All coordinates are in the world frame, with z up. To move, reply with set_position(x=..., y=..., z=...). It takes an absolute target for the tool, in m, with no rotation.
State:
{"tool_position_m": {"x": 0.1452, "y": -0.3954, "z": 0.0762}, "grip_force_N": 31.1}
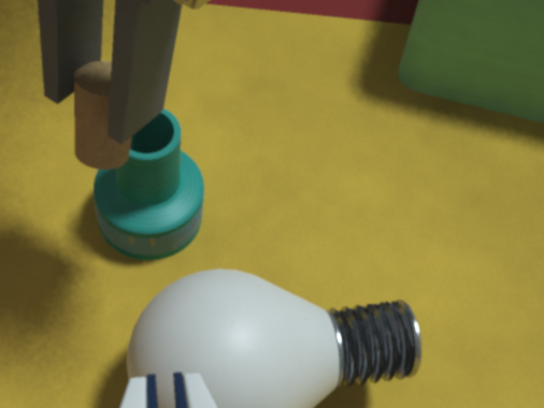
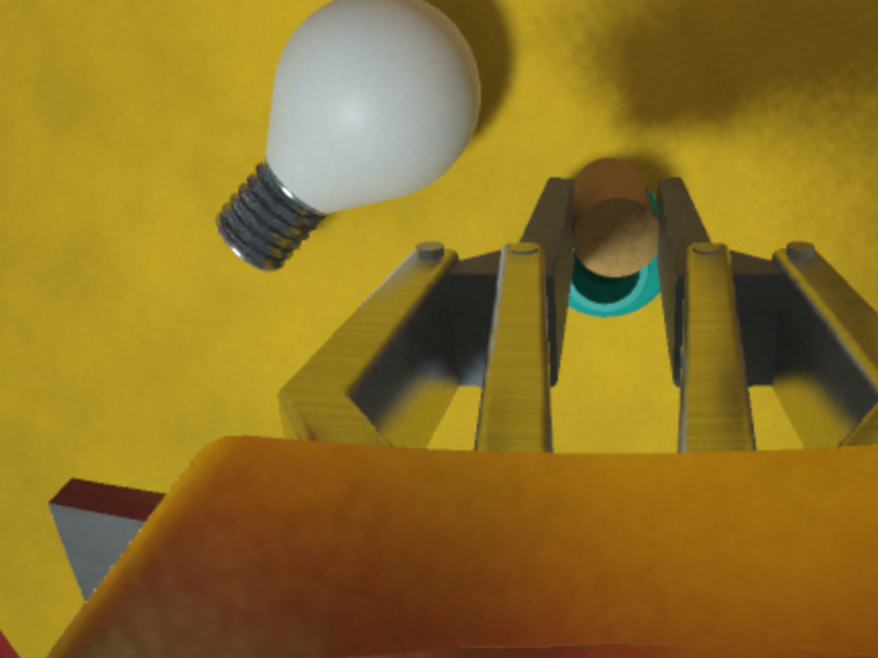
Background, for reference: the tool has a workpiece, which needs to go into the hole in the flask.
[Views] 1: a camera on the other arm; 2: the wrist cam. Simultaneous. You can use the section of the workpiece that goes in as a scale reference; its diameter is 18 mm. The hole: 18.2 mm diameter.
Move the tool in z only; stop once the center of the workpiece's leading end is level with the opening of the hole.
set_position(x=0.1452, y=-0.3954, z=0.0666)

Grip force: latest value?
31.1 N
